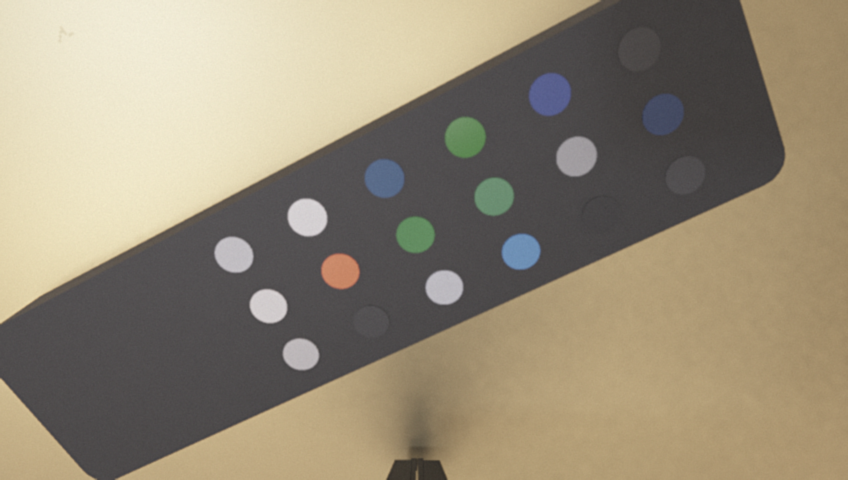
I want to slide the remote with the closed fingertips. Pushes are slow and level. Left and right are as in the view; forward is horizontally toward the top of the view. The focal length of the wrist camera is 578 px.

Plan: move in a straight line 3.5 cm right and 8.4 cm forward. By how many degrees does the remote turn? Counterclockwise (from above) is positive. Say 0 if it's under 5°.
17

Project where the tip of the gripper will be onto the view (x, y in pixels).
(597, 128)

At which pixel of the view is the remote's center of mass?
(363, 246)
